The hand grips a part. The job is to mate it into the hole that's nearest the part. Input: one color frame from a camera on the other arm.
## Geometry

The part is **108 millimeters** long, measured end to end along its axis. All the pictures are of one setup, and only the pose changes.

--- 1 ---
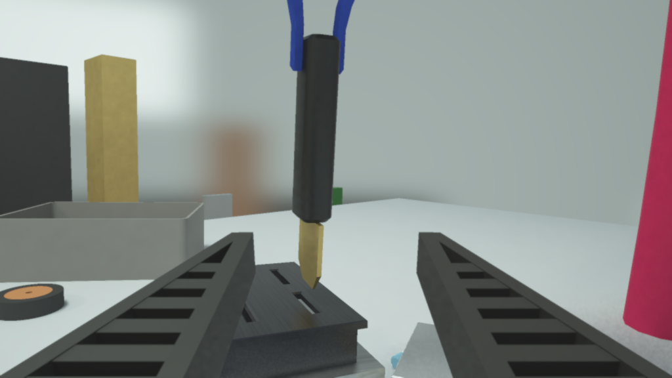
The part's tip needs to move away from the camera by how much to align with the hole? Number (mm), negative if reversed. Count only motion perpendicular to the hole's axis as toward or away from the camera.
-5.9

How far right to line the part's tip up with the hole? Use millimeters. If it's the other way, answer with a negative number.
-0.7

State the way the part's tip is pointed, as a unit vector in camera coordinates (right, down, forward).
[-0.05, 0.98, 0.18]

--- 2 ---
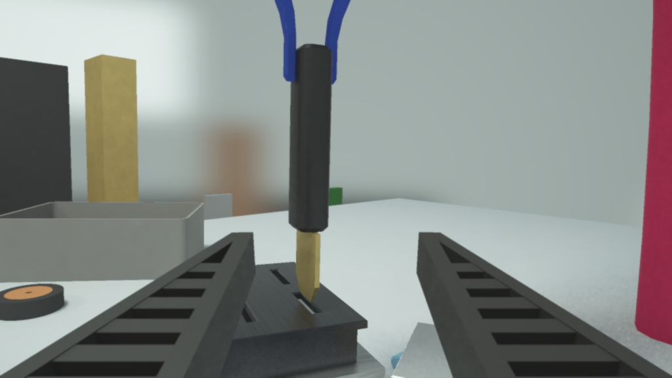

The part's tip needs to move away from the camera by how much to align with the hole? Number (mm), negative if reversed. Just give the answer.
0.0

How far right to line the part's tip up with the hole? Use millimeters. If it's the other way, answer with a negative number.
0.0

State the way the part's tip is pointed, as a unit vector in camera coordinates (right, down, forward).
[-0.03, 1.00, 0.09]

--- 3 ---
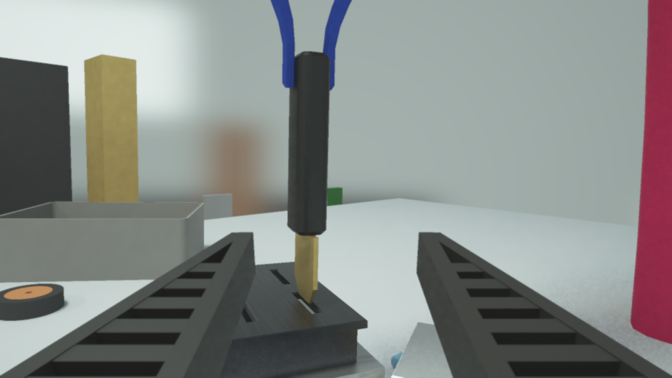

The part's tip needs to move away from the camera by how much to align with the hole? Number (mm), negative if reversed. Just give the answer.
-3.8

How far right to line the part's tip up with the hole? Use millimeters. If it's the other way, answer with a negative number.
0.7

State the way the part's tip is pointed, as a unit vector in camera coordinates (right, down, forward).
[-0.03, 1.00, 0.09]

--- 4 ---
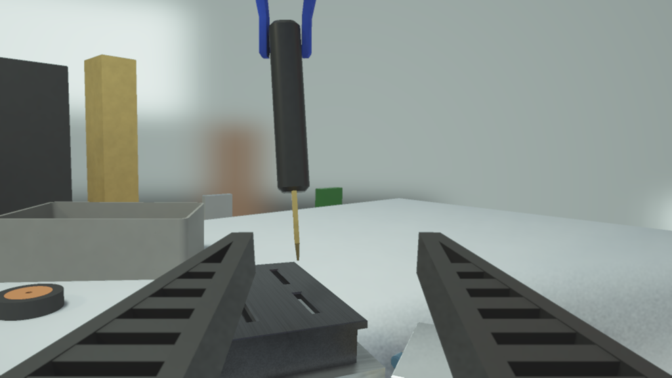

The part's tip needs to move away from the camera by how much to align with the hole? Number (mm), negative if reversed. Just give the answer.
-6.2

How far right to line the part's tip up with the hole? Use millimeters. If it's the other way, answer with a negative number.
4.3

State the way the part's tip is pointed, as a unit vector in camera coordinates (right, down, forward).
[0.06, 1.00, -0.05]

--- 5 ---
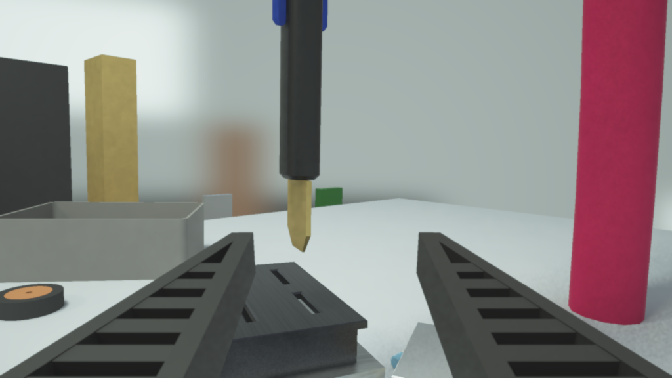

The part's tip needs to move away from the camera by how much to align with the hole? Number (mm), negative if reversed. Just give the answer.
1.4

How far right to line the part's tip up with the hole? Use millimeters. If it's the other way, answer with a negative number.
4.1

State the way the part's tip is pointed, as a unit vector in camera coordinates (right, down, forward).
[-0.02, 1.00, 0.10]

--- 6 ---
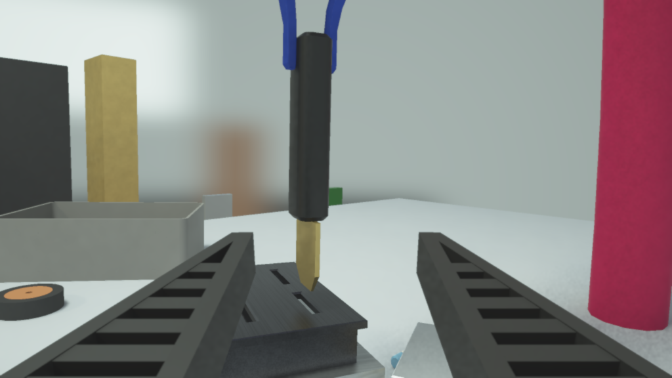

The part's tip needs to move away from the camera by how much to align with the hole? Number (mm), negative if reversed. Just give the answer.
0.0

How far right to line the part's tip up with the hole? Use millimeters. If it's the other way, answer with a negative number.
0.1

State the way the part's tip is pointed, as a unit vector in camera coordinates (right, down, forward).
[-0.02, 1.00, 0.09]

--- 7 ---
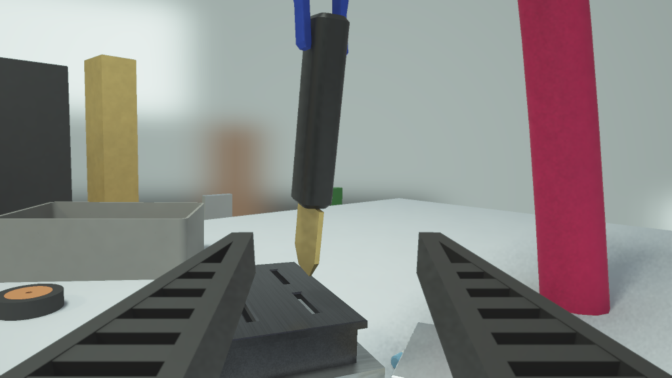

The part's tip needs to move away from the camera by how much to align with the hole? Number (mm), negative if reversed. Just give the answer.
-2.8

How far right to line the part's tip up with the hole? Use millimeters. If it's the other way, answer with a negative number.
1.1

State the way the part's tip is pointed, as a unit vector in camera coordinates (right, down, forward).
[-0.10, 0.97, 0.21]
